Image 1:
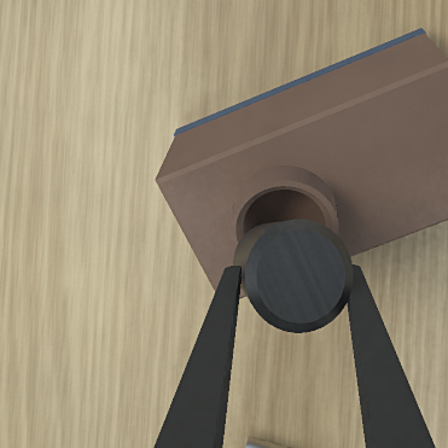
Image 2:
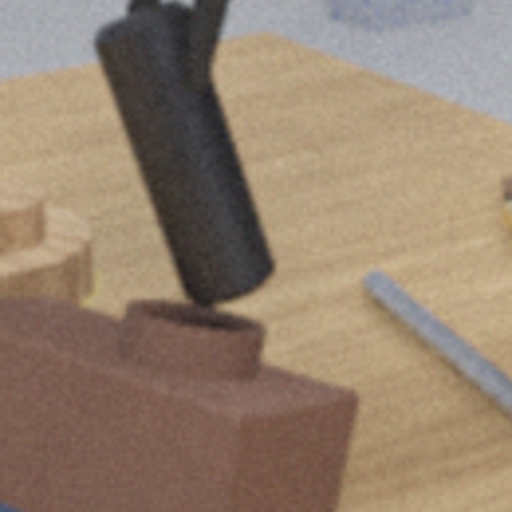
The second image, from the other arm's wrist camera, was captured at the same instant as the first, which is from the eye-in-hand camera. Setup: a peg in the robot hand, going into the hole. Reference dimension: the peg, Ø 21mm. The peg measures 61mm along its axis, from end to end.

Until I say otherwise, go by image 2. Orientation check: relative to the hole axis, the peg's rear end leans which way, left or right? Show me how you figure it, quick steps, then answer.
Tip at (232,289)
50 mm back along its center line: (155,66)
If it were straight, that would be at (276,52)
The difference has a component of 115.7 px left
At about 4.89 px/mm, that's 115.7 / 4.89 = 23.7 mm
Its rear end leans asin(23.7 / 50) = 28° that way, so its tip points right
So: left
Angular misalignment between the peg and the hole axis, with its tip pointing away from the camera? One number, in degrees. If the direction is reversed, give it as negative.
11
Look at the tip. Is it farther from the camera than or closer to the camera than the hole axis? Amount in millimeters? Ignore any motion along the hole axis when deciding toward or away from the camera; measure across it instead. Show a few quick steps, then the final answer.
Image 2: tip at (232,289), hole at (196,316)
Image 1: tip at (270,261), hole at (284,230)
Let g be the gap along the axis, d the offset away from image 2's camera, and s the offset to the right in image 2
s ≈ 6.8 mm
In image 2 it looks 7.1 mm out along the axis: 0.98 g + 0.17 d = 7.1
In image 1 it looks -3.7 mm across the axis (right is positive): 0.84 d - 0.54 s = -3.7
Solving: g = 7.3 mm, d = 0.0 mm
So: 0.0 mm
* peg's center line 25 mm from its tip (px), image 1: (280,266)
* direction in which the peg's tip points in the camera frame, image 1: [-0.13, 0.22, 0.97]
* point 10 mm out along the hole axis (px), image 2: (204,271)
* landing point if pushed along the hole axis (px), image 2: (226,321)
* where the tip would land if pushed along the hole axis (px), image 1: (271,248)
